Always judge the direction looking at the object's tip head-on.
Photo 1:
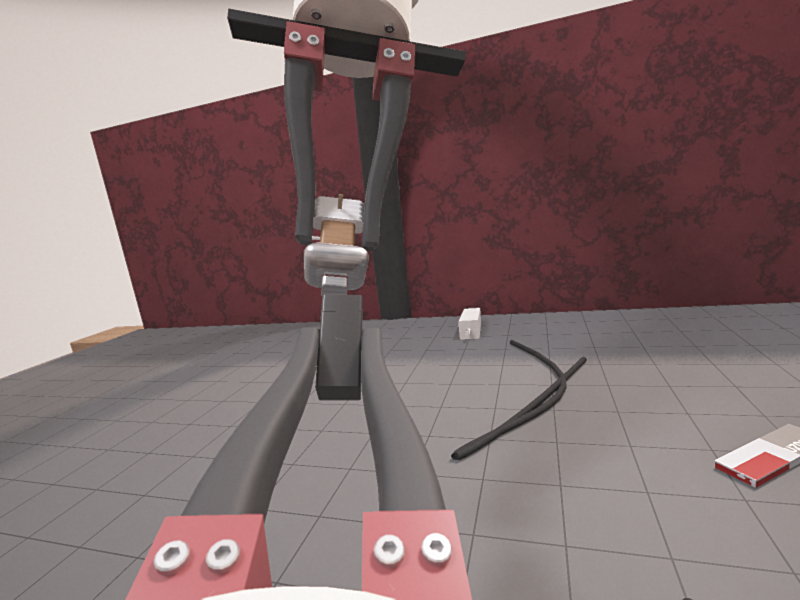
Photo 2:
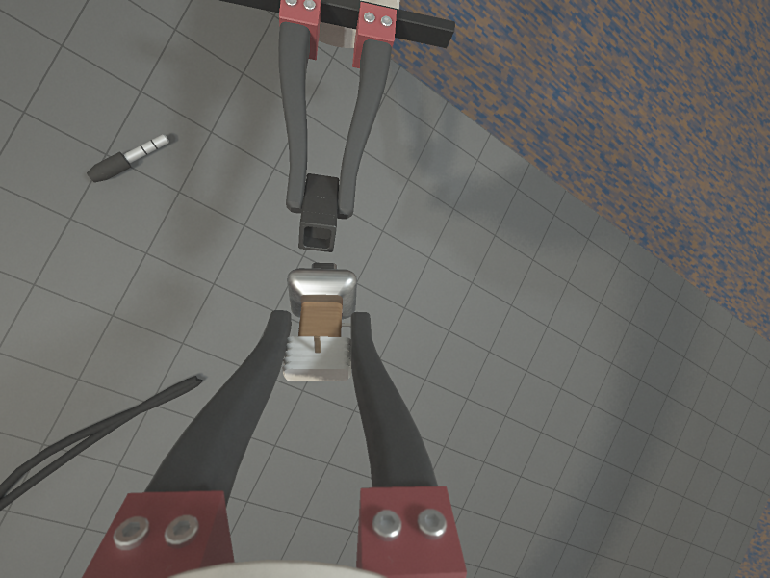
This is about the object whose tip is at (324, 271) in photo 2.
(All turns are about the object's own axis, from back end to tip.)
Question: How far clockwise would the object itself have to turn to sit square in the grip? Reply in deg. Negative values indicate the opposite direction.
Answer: 0

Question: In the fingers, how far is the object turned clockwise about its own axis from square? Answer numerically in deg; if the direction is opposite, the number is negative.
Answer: 0
